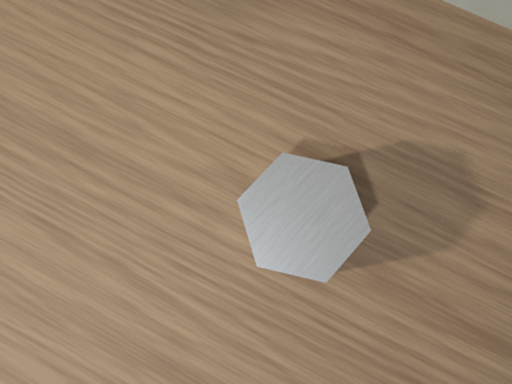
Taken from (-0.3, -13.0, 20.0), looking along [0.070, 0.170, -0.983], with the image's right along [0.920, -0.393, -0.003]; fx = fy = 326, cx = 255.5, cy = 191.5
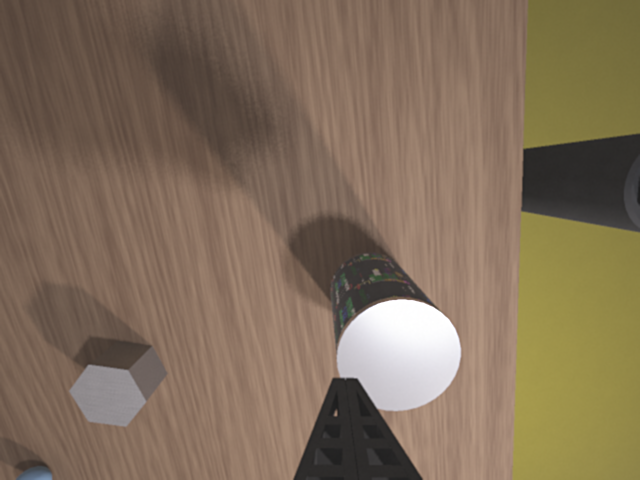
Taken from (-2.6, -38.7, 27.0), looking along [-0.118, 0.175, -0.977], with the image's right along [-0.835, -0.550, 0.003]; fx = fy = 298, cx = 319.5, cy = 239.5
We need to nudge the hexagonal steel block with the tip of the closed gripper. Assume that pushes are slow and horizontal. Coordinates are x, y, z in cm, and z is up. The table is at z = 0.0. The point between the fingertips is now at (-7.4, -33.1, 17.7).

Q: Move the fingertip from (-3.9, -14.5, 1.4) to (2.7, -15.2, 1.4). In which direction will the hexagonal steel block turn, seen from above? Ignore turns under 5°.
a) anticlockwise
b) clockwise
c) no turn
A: a
